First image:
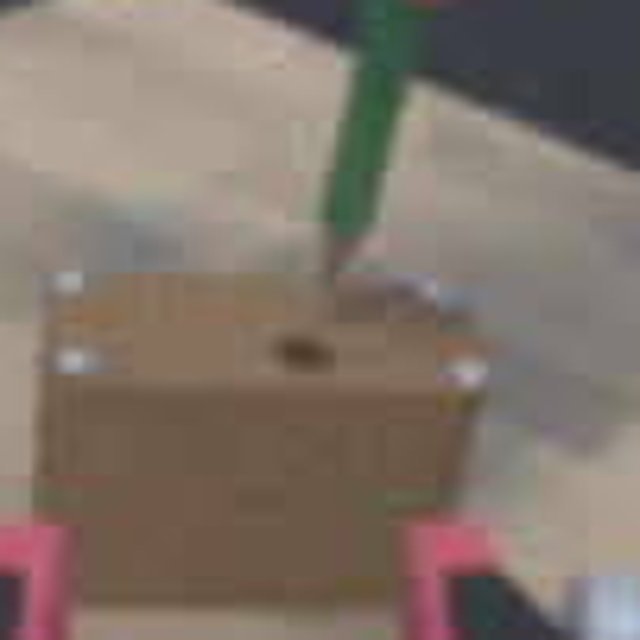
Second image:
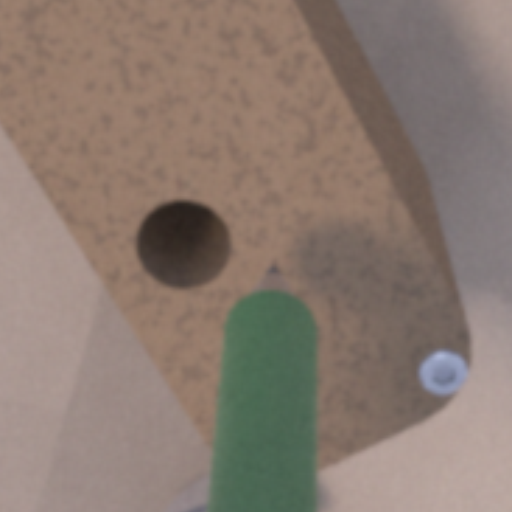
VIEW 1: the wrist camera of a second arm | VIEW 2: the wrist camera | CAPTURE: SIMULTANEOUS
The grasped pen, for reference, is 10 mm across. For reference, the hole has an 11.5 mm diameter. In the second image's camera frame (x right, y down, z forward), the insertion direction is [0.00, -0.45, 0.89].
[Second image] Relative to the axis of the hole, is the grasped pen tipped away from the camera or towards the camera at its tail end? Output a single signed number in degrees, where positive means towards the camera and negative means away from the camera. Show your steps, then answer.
Leading end at [273, 270]
30 mm back along its center line: [266, 409]
If it were straight, that would be at [276, 390]
The difference has a component of 20.4 px away from the camera
At about 9.01 px/mm, that's 20.4 / 9.01 = 2.3 mm
Its tail end leans asin(2.3 / 30) = 4° that way, so its leading end points towards the camera
Final answer: -4
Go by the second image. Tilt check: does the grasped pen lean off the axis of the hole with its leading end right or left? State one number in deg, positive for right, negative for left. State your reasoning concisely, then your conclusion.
Leading end at [273, 270]
30 mm back along its center line: [266, 409]
If it were straight, that would be at [276, 390]
The difference has a component of 9.0 px left
At about 10.09 px/mm, that's 9.0 / 10.09 = 0.9 mm
Its tail end leans asin(0.9 / 30) = 2° that way, so its leading end points right
Final answer: +2
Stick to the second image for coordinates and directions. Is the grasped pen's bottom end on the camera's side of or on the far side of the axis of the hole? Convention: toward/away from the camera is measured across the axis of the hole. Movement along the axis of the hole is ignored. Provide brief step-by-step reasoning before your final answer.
The second image: leading end at [273, 270], hole at [183, 245]
The first image: leading end at [328, 284], hole at [304, 353]
Let g be the gap along the axis, d the offset away from the second image's camera, and s the offset to the right in the second image
s ≈ 10.6 mm
In the second image it looks 1.8 mm out along the axis: 0.38 g + 0.92 d - 0.06 s = 1.8
In the first image it looks 13.3 mm out along the axis: 0.84 g - 0.16 d + 0.53 s = 13.3
Solving: g = 8.9 mm, d = -1.0 mm
Final answer: camera's side
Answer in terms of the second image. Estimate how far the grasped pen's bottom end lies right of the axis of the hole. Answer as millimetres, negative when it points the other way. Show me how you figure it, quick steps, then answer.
Leading end at [273, 270], hole at [183, 245]
Gap along the axis ≈ 9.1 mm
Pushed straight in, it lands at [272, 240]
Its miss has a component of 88.7 px right
Scale that way ≈ 8.36 px/mm
Offset = 88.7 / 8.36 = 10.6 mm
Final answer: +10.6
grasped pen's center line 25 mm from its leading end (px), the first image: [357, 170]
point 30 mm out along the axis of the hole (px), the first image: [329, 210]
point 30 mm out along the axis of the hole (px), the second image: [173, 355]
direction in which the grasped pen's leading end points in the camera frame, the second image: [0.03, -0.52, 0.86]
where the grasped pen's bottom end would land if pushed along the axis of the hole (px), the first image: [321, 325]
